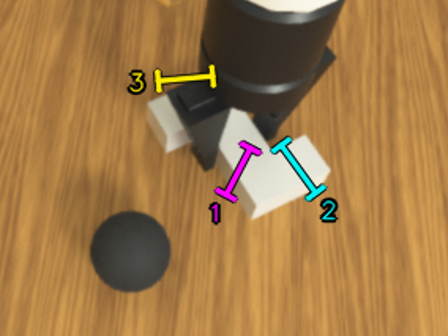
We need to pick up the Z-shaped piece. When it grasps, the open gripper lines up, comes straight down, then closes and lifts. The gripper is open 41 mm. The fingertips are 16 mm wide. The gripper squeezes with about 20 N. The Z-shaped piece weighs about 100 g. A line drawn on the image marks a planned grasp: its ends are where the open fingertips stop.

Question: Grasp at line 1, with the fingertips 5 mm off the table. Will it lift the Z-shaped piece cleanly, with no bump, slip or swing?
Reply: No
